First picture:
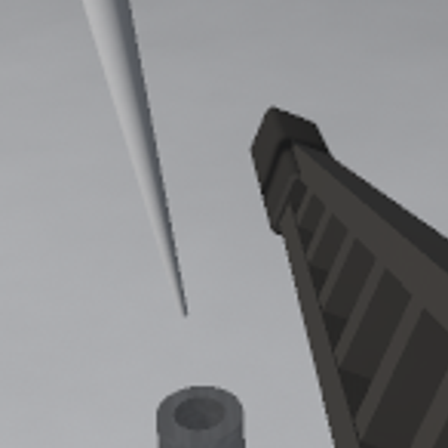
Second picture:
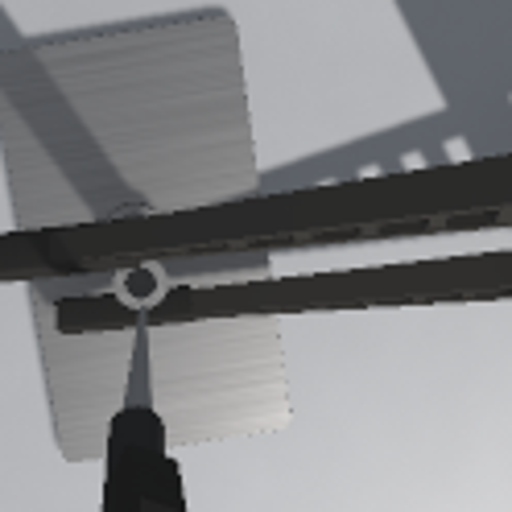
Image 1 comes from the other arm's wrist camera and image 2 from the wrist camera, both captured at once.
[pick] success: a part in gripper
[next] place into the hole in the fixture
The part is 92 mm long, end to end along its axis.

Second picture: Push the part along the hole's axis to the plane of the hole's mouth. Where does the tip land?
(140, 288)

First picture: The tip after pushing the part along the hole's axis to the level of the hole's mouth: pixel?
(190, 412)

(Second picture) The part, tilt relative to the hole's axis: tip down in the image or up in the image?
up

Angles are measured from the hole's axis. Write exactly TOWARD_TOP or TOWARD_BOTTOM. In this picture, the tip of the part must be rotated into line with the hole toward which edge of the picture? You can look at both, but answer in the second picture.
TOWARD_BOTTOM

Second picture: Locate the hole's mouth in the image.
(140, 283)

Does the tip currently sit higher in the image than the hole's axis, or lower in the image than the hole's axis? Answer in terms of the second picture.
lower

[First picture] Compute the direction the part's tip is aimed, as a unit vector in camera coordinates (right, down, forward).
[0.21, 0.92, 0.33]

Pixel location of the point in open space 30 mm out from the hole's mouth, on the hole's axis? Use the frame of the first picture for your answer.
(184, 194)

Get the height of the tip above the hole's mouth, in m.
0.0141 m

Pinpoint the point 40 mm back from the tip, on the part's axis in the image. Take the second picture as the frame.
(137, 414)

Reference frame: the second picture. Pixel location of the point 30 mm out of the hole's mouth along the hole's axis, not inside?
(146, 325)

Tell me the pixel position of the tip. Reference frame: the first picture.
(183, 314)

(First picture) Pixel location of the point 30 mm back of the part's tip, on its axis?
(124, 74)

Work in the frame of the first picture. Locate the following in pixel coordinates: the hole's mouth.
(199, 413)

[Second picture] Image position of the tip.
(143, 307)

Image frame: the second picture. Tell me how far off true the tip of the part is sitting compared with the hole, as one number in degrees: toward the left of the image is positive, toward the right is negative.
-3°

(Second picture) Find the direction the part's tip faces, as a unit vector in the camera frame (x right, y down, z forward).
[0.02, -0.39, 0.92]

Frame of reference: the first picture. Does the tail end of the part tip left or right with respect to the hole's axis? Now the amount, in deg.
left, 9°

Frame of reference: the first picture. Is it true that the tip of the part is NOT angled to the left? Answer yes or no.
yes
